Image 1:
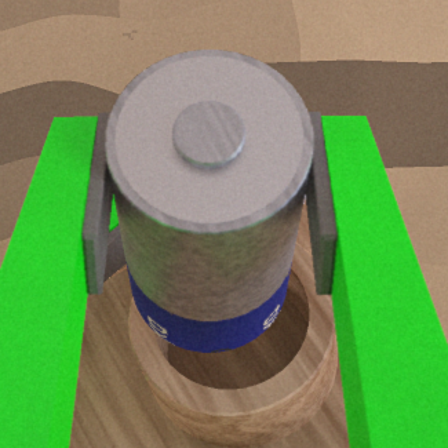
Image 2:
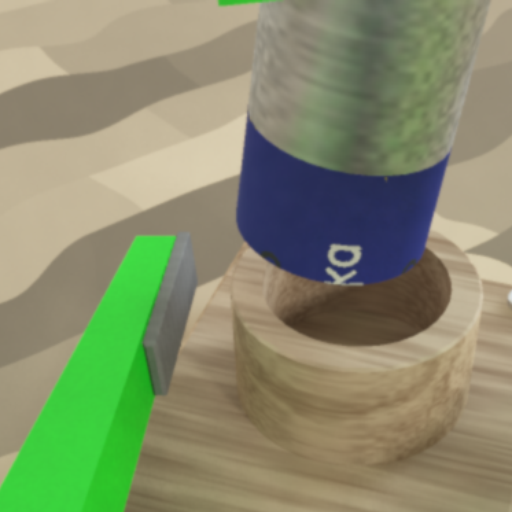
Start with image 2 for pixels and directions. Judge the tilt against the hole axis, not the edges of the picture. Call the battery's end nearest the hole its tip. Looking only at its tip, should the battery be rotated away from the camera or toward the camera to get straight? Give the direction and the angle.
Away from the camera, 2°
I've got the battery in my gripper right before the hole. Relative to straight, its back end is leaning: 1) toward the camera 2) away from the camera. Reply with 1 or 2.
2
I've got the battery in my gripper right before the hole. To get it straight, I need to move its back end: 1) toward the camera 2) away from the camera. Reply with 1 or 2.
1
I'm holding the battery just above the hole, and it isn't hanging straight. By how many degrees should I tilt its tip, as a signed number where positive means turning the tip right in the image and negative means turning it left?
8°
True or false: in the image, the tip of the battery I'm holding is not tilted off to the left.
False
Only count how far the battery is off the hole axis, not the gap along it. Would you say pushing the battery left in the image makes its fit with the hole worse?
Yes
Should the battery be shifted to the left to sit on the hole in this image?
No
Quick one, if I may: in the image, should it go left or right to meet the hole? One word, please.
right
